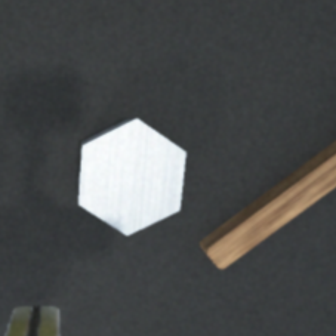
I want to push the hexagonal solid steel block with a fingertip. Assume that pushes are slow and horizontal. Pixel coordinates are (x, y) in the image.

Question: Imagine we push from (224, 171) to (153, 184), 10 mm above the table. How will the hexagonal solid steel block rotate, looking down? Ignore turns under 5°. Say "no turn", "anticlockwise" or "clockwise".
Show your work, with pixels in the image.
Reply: In the image, it goes mostly left.
The center of mass is at (127, 174).
The push's line passes below the center of mass.
Pushing left, below the center of mass, turns it clockwise.
Answer: clockwise
